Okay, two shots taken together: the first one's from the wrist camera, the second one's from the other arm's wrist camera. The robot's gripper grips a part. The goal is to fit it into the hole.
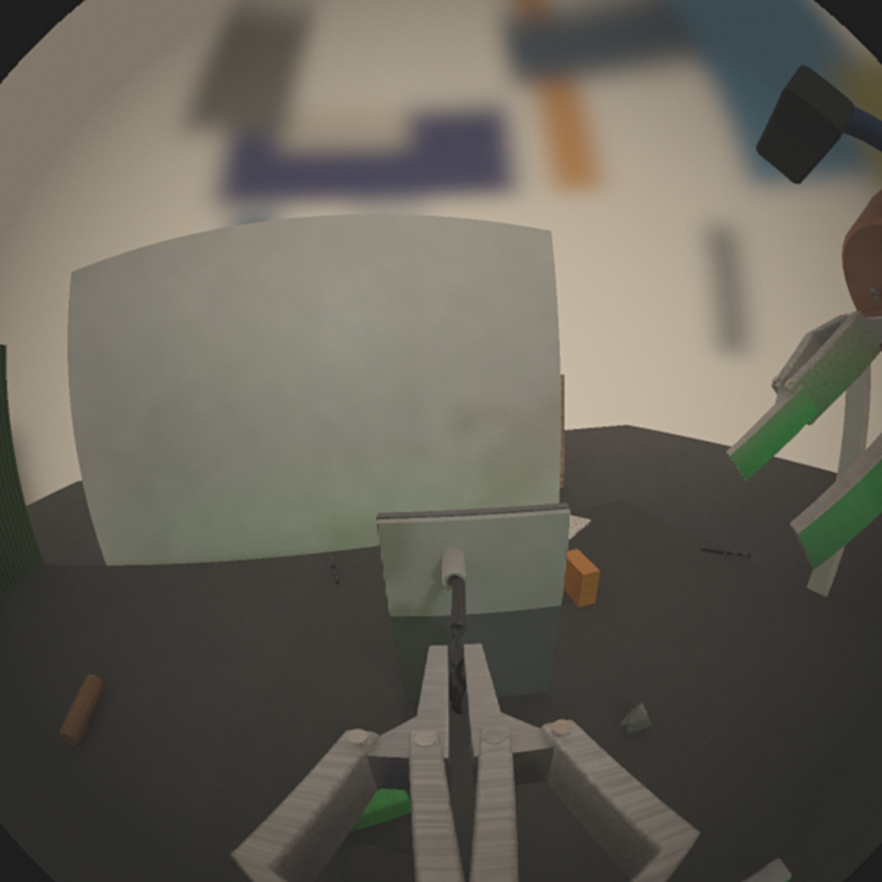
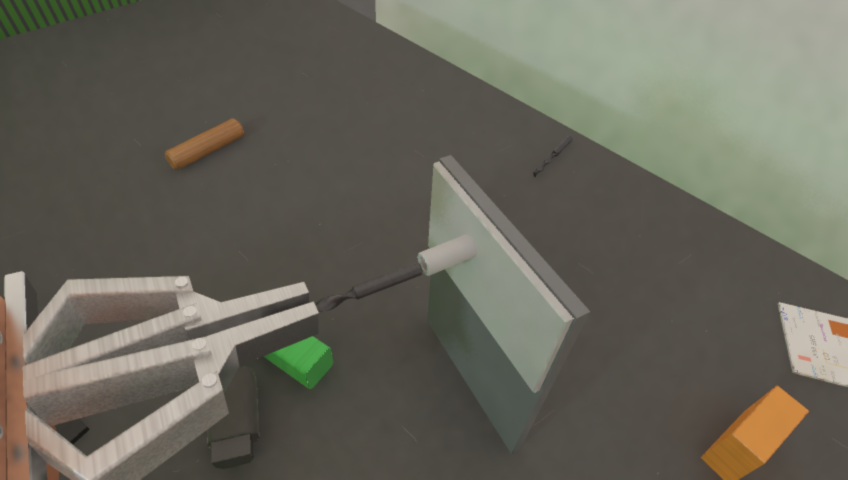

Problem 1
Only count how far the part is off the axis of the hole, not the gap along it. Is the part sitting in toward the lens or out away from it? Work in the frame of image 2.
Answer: in
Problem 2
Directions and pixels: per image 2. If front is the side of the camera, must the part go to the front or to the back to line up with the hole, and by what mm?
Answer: To the back, 2 mm.
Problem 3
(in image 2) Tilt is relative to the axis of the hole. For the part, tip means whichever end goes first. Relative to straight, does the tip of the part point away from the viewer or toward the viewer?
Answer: toward
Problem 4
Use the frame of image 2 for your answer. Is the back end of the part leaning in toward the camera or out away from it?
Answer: away
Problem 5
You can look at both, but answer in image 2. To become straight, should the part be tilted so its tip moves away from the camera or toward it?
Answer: It should be tilted so its tip moves away from the camera.
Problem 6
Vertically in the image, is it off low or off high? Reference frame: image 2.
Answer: Low
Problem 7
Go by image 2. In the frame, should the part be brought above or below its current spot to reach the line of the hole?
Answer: Above
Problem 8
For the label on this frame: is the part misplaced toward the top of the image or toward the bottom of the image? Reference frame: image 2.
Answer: Bottom
